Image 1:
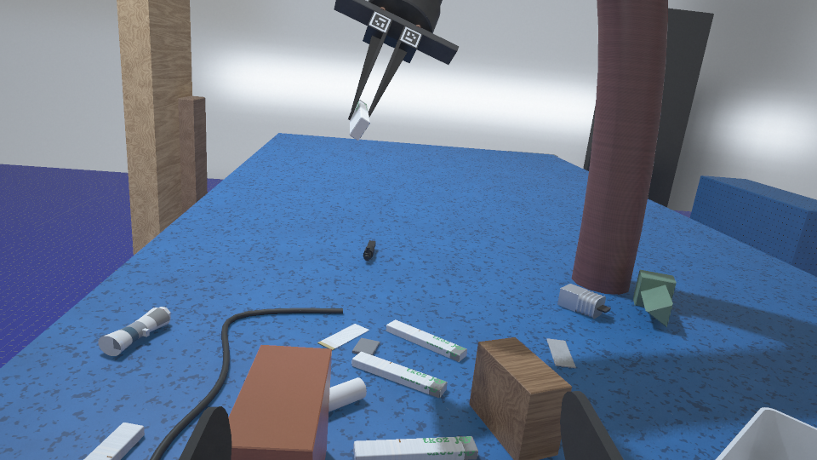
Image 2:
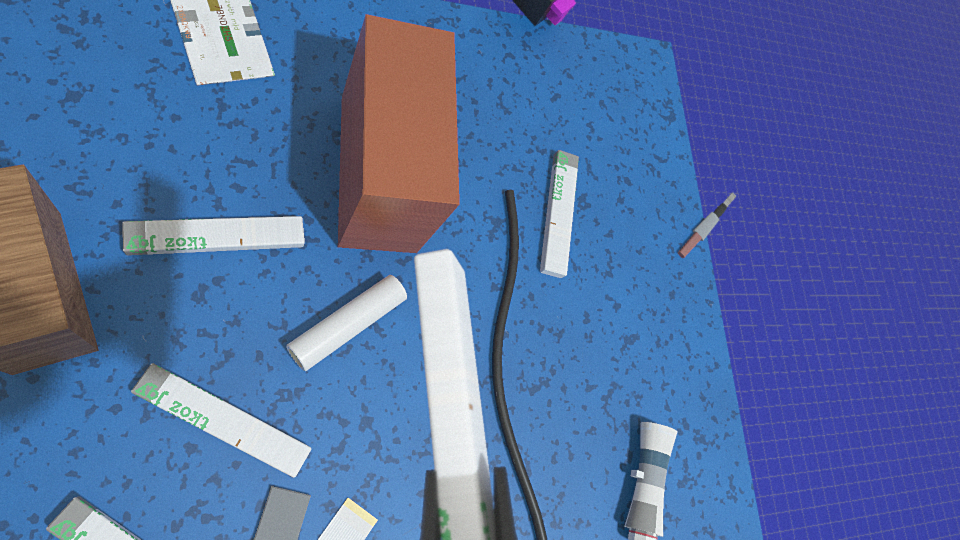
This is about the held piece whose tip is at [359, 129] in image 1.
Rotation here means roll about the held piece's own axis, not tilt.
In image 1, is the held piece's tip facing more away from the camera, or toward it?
toward
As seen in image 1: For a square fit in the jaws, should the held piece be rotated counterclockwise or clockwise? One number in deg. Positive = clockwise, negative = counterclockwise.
-11
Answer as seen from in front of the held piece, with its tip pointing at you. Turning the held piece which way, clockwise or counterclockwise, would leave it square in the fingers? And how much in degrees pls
counterclockwise, 11°
